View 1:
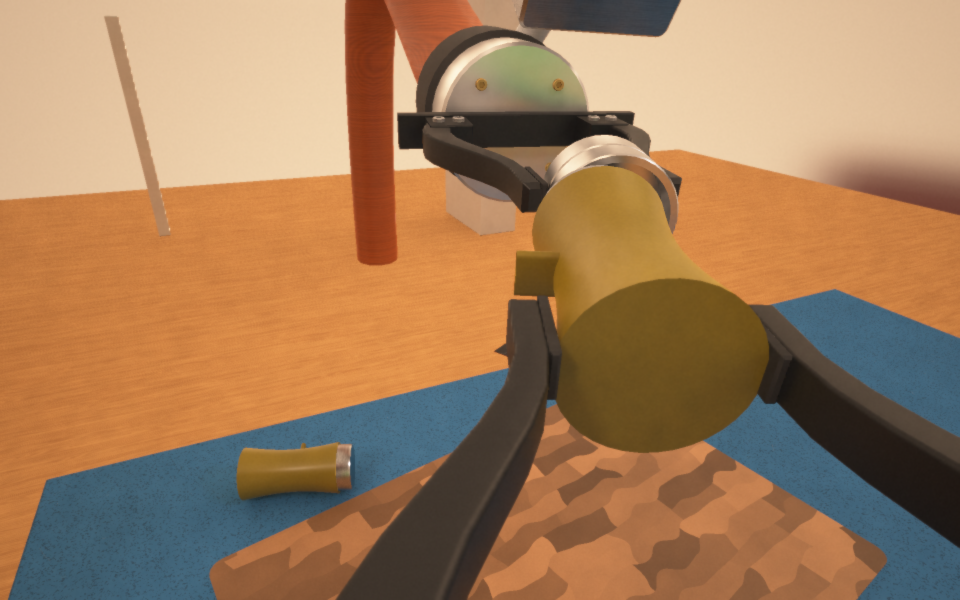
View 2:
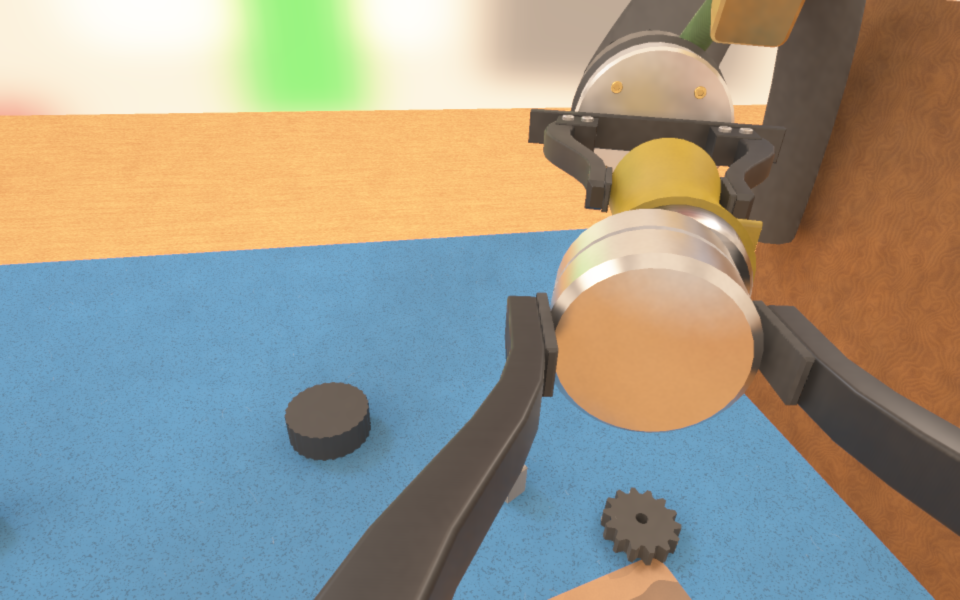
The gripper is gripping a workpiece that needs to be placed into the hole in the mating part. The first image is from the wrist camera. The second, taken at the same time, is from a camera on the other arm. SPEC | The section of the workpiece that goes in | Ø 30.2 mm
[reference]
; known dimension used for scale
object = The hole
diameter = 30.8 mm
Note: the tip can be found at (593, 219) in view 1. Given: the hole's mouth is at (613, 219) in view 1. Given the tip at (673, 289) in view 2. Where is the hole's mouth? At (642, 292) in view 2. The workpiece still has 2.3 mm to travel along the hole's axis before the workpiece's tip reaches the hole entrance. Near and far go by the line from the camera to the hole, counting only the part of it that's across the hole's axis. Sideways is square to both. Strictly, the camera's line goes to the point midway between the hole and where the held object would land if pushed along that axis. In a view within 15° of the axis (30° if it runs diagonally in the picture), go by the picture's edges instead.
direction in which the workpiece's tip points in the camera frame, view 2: [-0.25, 0.47, -0.85]
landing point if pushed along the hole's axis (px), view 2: (674, 294)
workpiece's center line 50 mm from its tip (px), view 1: (632, 312)
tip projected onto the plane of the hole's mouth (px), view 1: (591, 216)

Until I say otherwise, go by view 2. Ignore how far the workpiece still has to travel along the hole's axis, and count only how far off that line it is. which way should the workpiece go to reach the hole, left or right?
left

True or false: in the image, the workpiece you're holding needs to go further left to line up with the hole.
True

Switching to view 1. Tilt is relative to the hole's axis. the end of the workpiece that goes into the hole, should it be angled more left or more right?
left

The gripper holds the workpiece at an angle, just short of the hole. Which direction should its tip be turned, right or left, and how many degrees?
Left, 2 degrees
